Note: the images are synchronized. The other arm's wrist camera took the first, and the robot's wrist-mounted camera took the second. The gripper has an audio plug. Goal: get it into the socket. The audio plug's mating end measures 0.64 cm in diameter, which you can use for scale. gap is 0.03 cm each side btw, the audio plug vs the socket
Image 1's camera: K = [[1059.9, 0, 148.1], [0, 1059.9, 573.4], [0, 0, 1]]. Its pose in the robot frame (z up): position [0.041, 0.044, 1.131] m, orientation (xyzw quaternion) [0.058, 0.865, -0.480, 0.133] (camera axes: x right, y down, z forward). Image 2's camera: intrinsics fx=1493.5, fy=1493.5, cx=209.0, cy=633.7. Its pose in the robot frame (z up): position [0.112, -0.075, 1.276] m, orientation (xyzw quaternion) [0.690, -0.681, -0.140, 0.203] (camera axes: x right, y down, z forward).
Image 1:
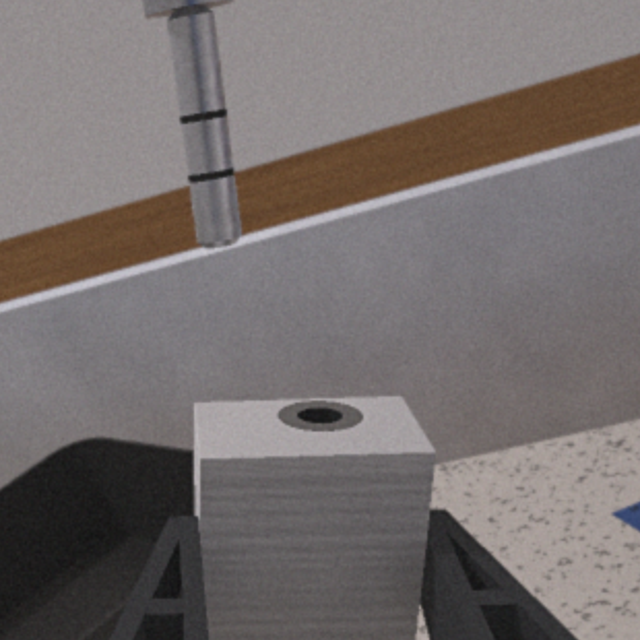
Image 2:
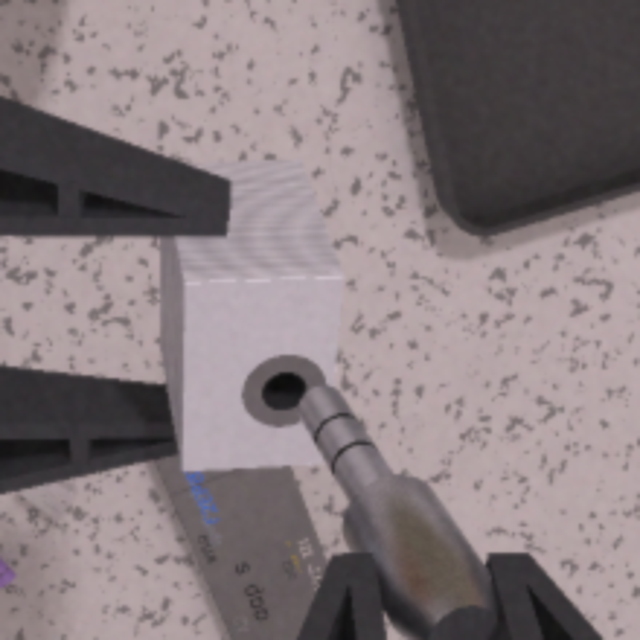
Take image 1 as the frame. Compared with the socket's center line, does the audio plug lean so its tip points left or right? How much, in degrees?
Right, 8°
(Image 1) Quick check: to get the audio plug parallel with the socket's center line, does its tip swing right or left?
Left
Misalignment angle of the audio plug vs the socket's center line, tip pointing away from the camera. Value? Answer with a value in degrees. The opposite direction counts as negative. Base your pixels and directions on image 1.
-5
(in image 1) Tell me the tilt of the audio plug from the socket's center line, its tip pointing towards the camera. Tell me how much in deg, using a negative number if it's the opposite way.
5
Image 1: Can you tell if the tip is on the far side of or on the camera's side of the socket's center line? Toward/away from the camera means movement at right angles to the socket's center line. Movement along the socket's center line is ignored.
Camera's side
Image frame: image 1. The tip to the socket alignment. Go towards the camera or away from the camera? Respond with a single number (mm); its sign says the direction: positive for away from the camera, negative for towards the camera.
2
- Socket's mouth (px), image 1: (320, 415)
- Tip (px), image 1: (220, 245)
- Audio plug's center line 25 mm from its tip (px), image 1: (194, 51)
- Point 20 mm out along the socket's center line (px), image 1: (326, 284)
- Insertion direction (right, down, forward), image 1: [0.03, 0.87, 0.49]
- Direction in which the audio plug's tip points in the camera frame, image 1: [0.16, 0.90, 0.40]
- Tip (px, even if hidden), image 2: (319, 404)
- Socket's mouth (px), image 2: (284, 391)
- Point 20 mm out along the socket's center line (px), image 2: (306, 470)
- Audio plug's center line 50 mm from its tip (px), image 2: (450, 615)
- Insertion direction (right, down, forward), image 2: [-0.12, -0.68, 0.73]
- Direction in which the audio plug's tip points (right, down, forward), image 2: [-0.22, -0.57, 0.79]
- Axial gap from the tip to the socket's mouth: 26 mm
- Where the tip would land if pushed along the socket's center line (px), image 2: (287, 301)
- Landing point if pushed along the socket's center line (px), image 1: (220, 419)
